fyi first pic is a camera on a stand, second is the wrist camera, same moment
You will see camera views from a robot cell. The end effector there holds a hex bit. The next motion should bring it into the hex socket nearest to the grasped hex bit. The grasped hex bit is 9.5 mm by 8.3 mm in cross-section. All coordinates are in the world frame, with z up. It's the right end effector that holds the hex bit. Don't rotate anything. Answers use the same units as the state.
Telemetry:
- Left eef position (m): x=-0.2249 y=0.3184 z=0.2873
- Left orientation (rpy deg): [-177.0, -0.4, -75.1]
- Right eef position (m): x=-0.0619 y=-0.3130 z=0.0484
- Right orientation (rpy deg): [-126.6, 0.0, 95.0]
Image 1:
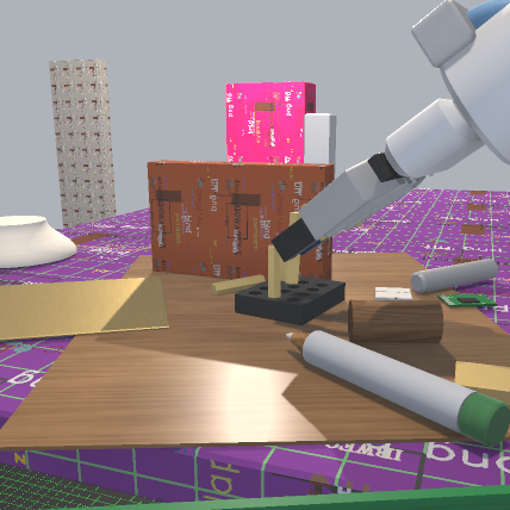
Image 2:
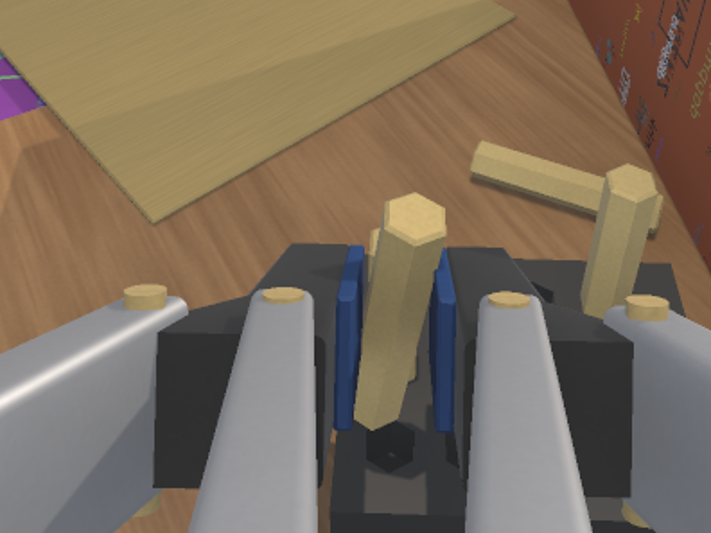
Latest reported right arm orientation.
[-126.6, 0.0, 95.0]
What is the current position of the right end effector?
x=-0.0619 y=-0.3130 z=0.0484
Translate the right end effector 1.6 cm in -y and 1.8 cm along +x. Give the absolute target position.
x=-0.0439 y=-0.3290 z=0.0484
